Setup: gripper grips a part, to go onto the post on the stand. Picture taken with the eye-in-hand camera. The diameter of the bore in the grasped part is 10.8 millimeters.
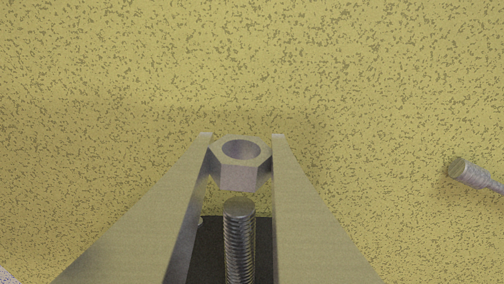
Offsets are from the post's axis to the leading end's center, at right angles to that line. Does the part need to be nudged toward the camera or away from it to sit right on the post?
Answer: Toward it
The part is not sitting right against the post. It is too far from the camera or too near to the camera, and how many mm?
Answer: Too far from the camera, by 2.8 mm.
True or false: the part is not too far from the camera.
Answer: False
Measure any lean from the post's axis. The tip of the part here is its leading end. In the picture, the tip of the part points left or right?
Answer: left
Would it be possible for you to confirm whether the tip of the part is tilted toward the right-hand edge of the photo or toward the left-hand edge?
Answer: It is tilted toward the left-hand edge.
